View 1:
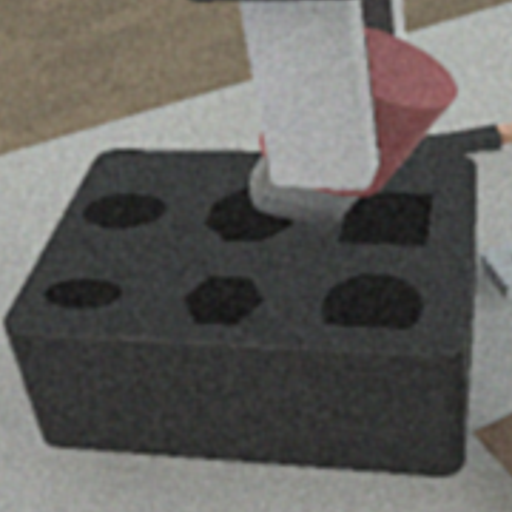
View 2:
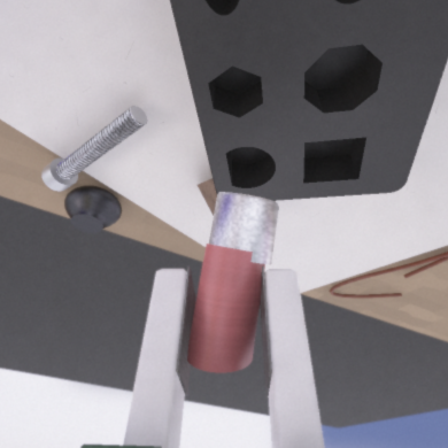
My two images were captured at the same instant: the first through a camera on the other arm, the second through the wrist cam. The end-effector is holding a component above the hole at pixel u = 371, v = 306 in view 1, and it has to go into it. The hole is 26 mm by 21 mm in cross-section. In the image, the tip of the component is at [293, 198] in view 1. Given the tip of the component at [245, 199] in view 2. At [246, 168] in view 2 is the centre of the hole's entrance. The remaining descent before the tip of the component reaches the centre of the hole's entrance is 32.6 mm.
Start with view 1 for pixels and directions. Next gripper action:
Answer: Tilt the component's rear end 28 degrees left and 21 degrees away from the camera, pivoting on its tip. Turn it 10 degrees clockwise, as seen from its rear end. Shift the component 17 mm right and 4 mm towards the camera. Then slide it straight in.
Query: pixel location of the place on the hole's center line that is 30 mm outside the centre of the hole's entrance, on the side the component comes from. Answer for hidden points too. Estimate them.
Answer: [365, 211]
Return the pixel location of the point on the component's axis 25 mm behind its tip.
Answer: [338, 138]
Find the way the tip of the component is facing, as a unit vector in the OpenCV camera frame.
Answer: [-0.38, 0.51, 0.77]
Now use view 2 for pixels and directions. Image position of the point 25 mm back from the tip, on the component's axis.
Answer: [233, 273]
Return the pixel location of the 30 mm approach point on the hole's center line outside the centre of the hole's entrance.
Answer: [247, 223]
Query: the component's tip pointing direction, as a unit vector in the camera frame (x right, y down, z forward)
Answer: [0.17, -0.96, 0.20]
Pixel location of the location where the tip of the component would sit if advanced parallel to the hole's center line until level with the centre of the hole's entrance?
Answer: [244, 139]
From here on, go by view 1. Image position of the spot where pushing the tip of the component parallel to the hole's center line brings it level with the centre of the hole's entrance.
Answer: [305, 301]
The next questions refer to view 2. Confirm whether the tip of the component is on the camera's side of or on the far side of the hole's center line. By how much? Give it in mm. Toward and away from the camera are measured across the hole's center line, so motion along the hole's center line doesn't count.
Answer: camera's side, 17 mm
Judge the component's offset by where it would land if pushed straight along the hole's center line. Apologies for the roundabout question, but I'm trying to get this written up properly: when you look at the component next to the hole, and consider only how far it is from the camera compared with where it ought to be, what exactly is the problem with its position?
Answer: It's too close to the camera
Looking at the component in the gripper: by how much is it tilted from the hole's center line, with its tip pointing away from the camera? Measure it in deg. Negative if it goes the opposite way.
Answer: -33
